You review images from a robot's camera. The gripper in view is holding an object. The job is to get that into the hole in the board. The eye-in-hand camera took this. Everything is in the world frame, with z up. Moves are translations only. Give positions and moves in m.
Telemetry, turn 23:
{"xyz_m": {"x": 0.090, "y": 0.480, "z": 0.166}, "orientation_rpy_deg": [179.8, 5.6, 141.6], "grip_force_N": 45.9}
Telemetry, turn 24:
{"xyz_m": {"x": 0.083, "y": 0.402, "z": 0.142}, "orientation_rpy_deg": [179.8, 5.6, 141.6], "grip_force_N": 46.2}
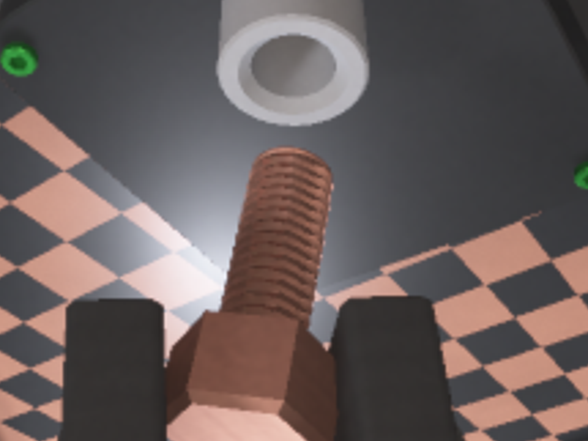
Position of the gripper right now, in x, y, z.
{"x": 0.083, "y": 0.402, "z": 0.142}
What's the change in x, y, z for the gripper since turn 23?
{"x": -0.007, "y": -0.078, "z": -0.024}
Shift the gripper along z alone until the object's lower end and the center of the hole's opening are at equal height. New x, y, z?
{"x": 0.083, "y": 0.402, "z": 0.130}
